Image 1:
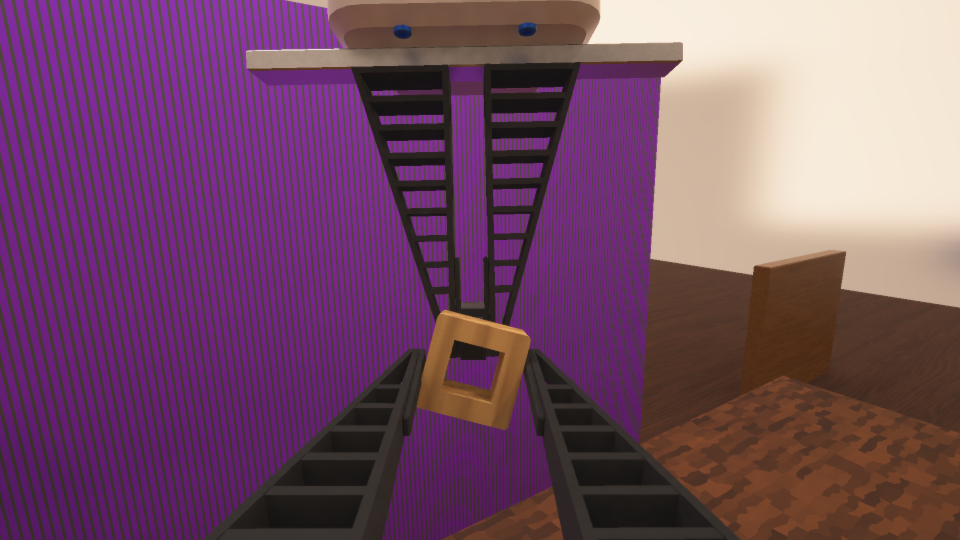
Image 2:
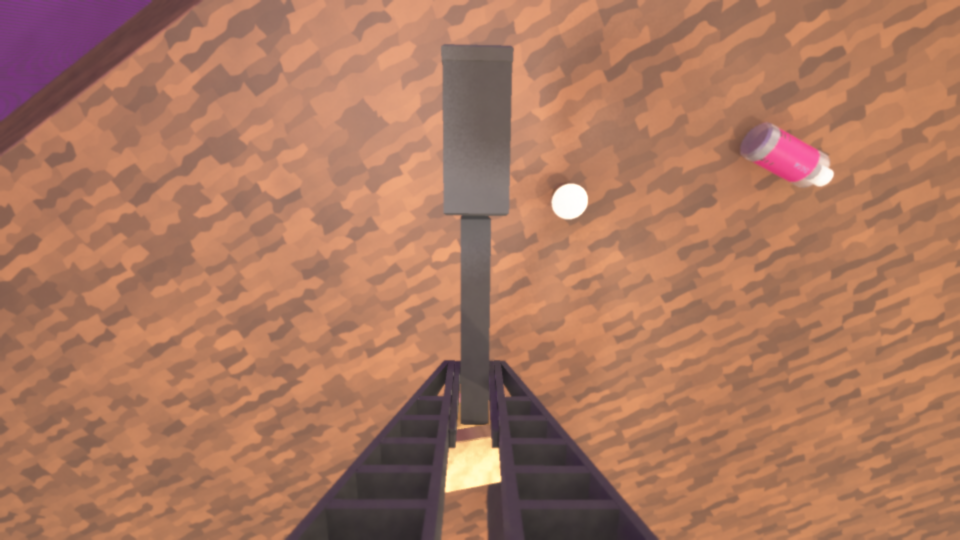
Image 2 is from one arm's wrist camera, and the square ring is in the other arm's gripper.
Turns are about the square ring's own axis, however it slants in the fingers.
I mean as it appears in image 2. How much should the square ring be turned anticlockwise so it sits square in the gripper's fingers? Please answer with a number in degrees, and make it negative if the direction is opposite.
-14

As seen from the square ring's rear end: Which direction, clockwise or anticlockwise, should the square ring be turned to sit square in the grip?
Anticlockwise
